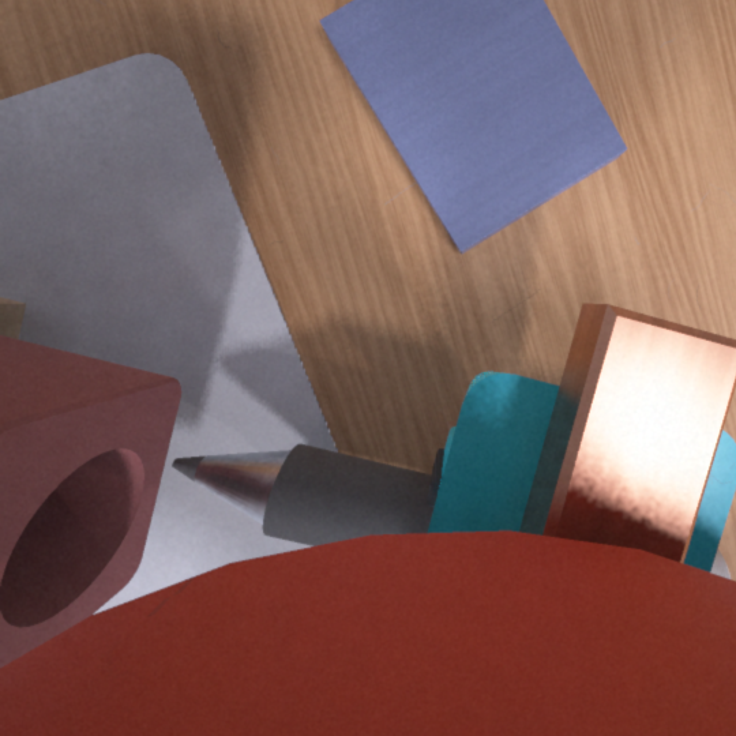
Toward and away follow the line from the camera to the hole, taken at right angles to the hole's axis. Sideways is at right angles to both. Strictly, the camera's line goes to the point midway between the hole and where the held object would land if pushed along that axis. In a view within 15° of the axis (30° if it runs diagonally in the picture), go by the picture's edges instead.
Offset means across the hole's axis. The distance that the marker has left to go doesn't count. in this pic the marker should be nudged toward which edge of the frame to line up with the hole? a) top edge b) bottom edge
b

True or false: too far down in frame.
False

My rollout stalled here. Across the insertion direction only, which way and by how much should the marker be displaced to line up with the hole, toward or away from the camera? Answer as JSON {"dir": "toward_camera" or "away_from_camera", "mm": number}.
{"dir": "toward_camera", "mm": 16.4}

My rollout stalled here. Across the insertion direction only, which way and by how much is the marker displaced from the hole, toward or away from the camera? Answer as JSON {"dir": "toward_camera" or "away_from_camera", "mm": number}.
{"dir": "away_from_camera", "mm": 16.4}
